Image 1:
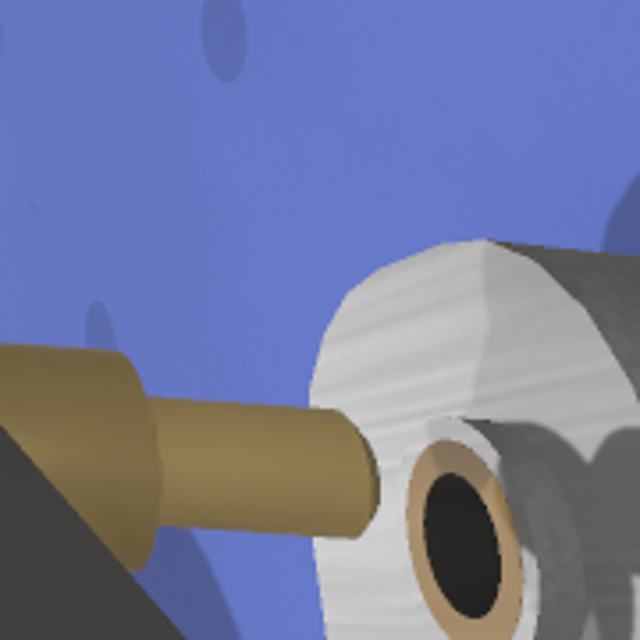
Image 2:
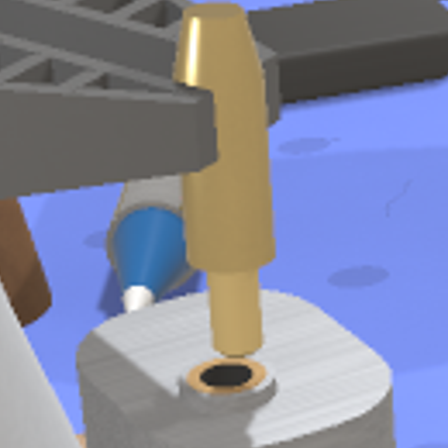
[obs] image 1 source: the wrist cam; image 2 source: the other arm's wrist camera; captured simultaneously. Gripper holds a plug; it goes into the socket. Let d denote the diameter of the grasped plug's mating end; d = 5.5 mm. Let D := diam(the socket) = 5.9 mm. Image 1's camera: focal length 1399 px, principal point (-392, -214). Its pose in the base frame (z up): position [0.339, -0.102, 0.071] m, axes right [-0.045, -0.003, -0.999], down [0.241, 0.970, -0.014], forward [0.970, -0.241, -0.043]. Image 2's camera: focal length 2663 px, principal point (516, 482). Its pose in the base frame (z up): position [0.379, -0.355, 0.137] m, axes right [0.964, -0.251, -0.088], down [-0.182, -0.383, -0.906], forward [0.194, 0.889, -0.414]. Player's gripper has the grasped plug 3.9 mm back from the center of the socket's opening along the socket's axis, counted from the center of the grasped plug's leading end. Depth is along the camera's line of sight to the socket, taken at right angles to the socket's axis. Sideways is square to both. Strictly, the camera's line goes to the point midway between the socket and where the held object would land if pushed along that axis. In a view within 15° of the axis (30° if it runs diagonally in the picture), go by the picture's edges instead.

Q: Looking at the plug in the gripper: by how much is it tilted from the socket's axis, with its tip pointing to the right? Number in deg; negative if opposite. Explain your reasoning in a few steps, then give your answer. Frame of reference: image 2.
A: Tip at (238, 351)
30 mm back along its center line: (218, 84)
If it were straight, that would be at (213, 89)
The difference has a component of 5.7 px to the right
At about 9.81 px/mm, that's 5.7 / 9.81 = 0.6 mm
Its tail end leans asin(0.6 / 30) = 1° that way, so its tip points to the left
Final answer: -1

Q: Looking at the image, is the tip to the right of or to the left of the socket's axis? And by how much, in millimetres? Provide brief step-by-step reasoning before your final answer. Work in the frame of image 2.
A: Tip at (238, 351), socket at (226, 375)
Gap along the axis ≈ 3.9 mm
Pushed straight in, it lands at (241, 383)
Its miss has a component of 13.9 px to the right
Scale that way ≈ 9.24 px/mm
Offset = 13.9 / 9.24 = 1.5 mm
Final answer: Right, 1.5 mm

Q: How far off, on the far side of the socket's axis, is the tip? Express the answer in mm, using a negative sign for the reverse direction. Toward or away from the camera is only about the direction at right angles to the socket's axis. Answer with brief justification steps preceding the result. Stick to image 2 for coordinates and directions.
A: Image 2: tip at (238, 351), socket at (226, 375)
Image 1: tip at (359, 474), socket at (461, 544)
Let g be the gap along the axis, d the offset away from image 2's camera, and s the offset to the right in image 2
s ≈ 1.5 mm
In image 2 it looks 2.5 mm out along the axis: 0.89 g + 0.46 d = 2.5
In image 1 it looks -2.5 mm across the axis (down is positive): 0.95 d - 0.31 s = -2.5
Solving: g = 3.9 mm, d = -2.1 mm
Final answer: -2.1

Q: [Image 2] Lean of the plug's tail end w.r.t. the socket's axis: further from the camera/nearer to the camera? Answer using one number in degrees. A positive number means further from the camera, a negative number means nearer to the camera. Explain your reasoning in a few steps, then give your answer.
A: Tip at (238, 351)
30 mm back along its center line: (218, 84)
If it were straight, that would be at (213, 89)
The difference has a component of 4.9 px further from the camera
At about 3.55 px/mm, that's 4.9 / 3.55 = 1.4 mm
Its tail end leans asin(1.4 / 30) = 3° that way, so its tip points nearer to the camera
Final answer: 3
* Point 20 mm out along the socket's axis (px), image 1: (22, 495)
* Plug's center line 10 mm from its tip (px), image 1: (143, 459)
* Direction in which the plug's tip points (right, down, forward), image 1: [1.00, 0.06, -0.03]
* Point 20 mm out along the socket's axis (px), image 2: (210, 207)
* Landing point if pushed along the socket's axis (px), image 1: (443, 483)
